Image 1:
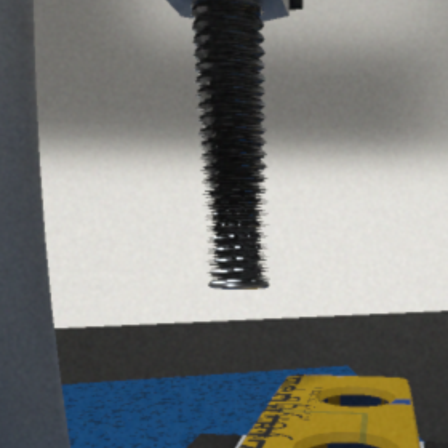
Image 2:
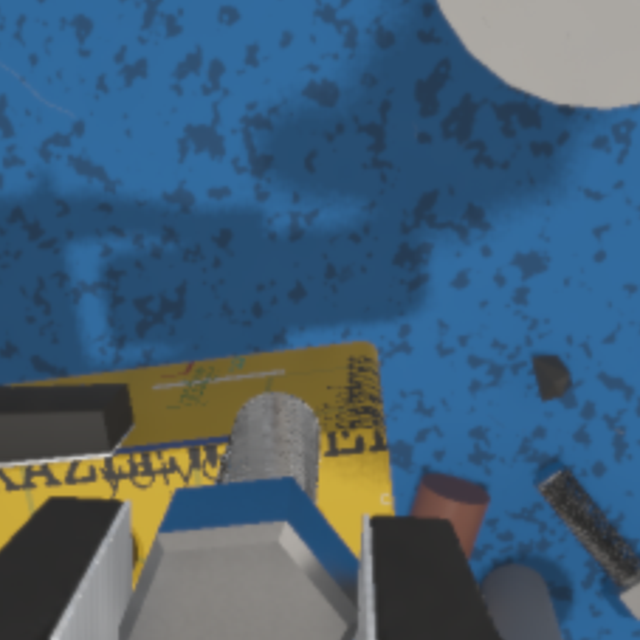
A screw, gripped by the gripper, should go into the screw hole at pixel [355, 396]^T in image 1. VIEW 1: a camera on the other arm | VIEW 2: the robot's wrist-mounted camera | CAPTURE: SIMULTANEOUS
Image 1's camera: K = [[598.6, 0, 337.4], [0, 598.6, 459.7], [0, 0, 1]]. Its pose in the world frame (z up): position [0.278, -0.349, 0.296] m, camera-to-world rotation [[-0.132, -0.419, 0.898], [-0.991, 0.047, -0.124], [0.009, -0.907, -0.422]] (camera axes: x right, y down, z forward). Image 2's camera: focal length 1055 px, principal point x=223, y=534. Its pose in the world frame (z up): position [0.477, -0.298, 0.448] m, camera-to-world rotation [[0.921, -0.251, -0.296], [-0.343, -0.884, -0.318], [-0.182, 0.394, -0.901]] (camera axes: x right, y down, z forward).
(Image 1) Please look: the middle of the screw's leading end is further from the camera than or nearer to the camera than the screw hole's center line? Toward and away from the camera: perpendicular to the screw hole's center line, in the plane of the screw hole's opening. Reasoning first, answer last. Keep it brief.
Image 1: tip at x=239, y=287, screw hole at x=355, y=396
Image 2: tip at x=276, y=433, screw hole at x=281, y=535
Let g be the gap along the axis, d the offset away from image 1's camera, and s the offset to the right in image 1
s ≈ -29.3 mm
In image 1 it looks 26.6 mm out along the axis: 0.97 g + 0.25 d + 0.02 s = 26.6
In image 2 it looks -3.4 mm across the axis (right is positive): 0.92 d + 0.39 s = -3.4
Solving: g = 25.8 mm, d = 8.7 mm
Answer: further
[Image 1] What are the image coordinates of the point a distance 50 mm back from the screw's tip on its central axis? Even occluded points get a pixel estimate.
x=229, y=53
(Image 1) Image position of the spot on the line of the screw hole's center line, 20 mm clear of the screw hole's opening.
x=357, y=316
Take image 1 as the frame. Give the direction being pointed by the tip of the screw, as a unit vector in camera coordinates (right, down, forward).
[-0.01, 0.94, 0.35]
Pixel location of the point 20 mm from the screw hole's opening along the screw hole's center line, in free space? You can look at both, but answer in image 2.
x=275, y=575
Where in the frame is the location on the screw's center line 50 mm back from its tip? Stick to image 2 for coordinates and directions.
x=253, y=546
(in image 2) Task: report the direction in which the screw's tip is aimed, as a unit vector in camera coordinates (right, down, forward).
[0.11, -0.39, 0.92]
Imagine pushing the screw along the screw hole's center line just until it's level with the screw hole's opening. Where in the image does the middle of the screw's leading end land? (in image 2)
x=284, y=394
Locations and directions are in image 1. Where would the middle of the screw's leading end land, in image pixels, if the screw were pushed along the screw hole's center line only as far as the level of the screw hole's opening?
x=243, y=388
